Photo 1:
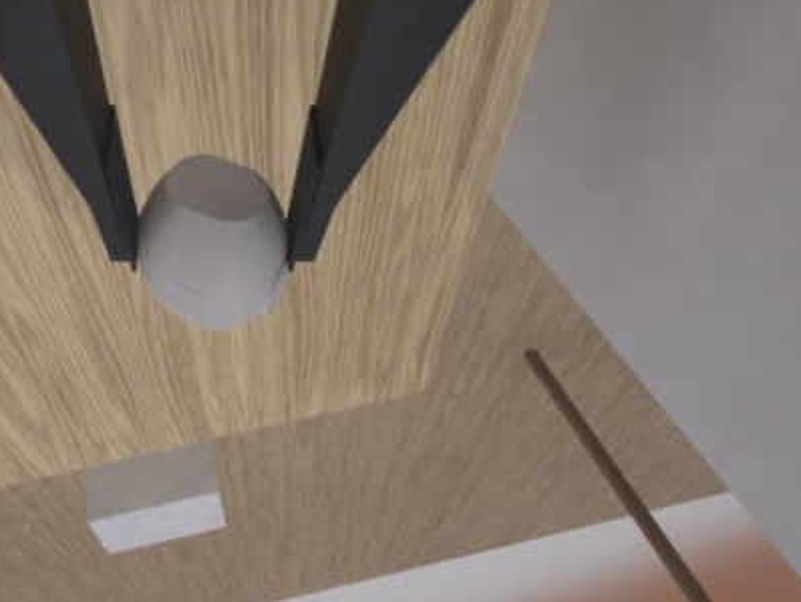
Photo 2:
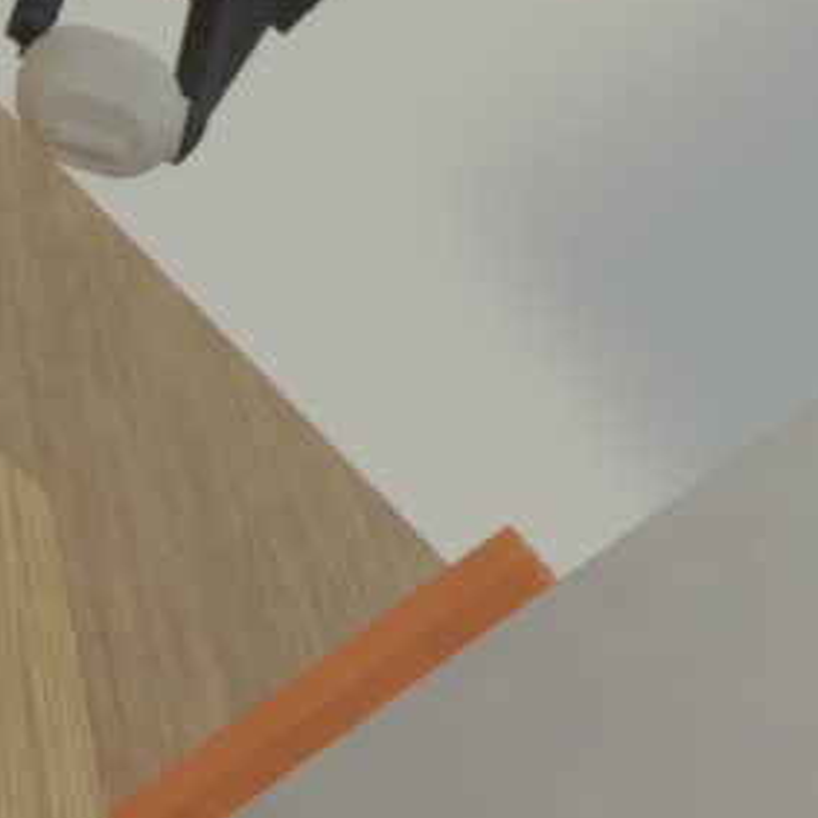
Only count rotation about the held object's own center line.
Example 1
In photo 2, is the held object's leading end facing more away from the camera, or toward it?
toward

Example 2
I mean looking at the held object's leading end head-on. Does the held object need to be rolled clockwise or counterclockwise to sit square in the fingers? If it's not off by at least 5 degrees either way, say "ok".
clockwise
